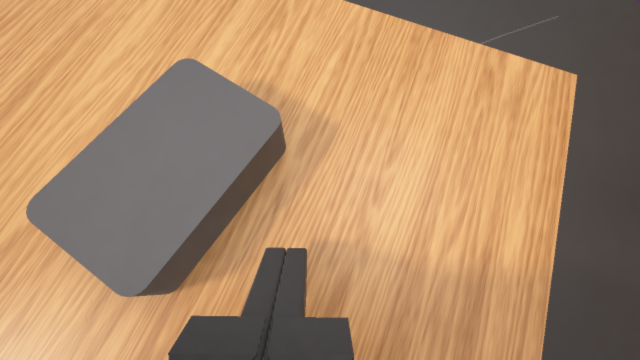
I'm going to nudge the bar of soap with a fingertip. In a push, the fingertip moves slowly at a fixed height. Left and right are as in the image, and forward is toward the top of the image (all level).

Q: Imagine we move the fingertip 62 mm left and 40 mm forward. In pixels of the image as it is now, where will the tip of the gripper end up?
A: (142, 171)

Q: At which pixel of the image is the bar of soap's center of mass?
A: (176, 172)

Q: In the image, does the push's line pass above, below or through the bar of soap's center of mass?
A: Below it

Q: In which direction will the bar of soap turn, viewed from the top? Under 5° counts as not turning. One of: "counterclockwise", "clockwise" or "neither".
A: clockwise
